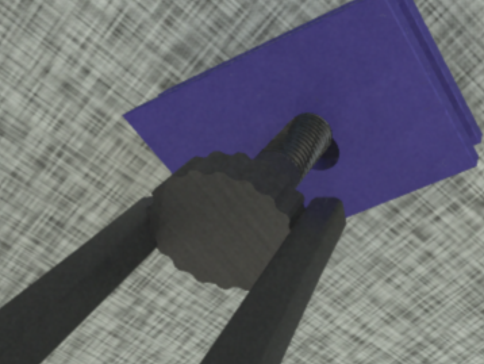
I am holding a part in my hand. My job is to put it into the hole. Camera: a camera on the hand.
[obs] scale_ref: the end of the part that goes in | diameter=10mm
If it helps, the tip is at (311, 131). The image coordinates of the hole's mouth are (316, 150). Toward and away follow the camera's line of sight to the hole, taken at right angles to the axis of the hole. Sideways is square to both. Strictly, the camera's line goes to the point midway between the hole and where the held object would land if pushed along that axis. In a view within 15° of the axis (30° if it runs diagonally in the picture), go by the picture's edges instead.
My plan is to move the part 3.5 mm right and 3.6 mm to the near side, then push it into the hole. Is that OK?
Not yet. That move goes the wrong way. Shift the part 3.5 mm right and 3.6 mm to the far side. Then push it straight in.
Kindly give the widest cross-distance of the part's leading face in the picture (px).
44 px
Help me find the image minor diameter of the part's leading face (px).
35 px
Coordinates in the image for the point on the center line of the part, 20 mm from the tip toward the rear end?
(278, 170)
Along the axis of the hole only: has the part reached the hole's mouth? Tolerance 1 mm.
yes
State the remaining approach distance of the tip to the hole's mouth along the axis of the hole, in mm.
0.2 mm
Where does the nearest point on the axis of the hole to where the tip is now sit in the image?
(316, 150)
